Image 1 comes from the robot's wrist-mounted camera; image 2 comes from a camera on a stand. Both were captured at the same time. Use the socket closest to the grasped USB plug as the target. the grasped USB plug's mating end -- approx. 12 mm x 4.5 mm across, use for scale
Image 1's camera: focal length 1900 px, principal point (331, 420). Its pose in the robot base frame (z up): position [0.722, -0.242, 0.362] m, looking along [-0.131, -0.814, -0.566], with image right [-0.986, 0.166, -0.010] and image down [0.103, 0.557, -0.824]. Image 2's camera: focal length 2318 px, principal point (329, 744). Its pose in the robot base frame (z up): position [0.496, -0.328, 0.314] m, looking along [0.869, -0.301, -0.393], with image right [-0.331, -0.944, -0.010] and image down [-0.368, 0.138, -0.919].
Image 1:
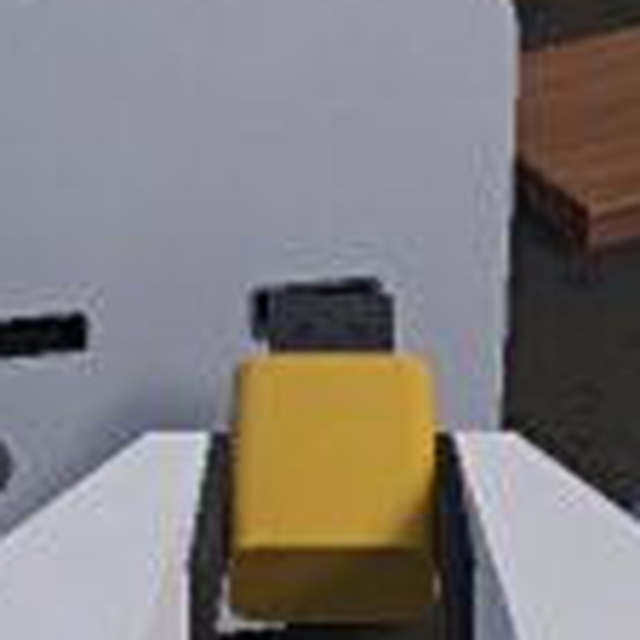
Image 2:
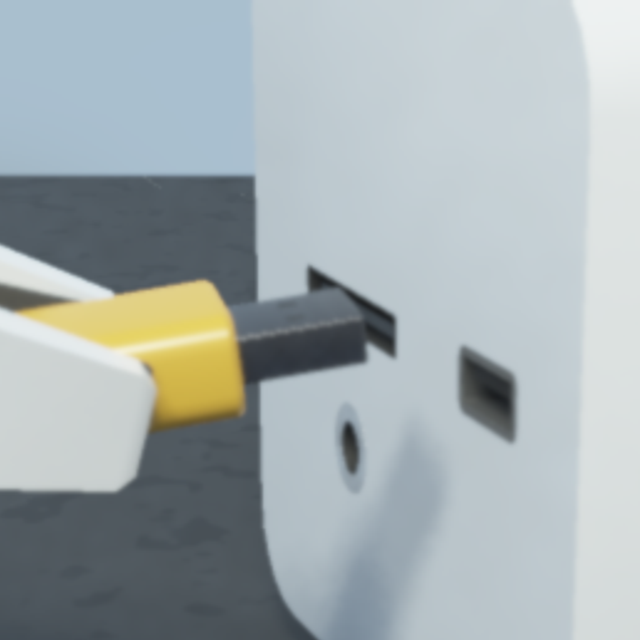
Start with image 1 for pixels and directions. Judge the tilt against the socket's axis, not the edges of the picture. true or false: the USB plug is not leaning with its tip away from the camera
true
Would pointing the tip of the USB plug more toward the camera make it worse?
Yes
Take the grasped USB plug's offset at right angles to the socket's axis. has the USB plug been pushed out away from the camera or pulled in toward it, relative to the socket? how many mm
pulled in toward the camera, 8 mm
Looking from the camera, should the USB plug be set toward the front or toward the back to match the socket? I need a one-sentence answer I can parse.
It should be set toward the back.
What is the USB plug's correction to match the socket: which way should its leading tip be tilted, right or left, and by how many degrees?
Left, 11 degrees
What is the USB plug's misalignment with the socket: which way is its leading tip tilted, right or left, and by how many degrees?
Right, 11 degrees
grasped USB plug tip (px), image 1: (331, 311)
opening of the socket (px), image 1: (315, 309)
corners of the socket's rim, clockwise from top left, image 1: (257, 295), (372, 284), (372, 323), (259, 334)
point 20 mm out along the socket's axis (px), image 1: (348, 414)
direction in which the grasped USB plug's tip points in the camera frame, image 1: [0.00, -0.66, 0.75]
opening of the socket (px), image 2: (487, 393)
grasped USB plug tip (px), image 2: (354, 324)
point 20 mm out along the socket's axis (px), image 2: (288, 413)
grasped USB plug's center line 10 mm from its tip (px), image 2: (249, 342)
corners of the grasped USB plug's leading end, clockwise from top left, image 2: (340, 286), (363, 315), (369, 363), (346, 332)
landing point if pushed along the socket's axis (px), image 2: (486, 312)
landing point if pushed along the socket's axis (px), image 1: (310, 246)
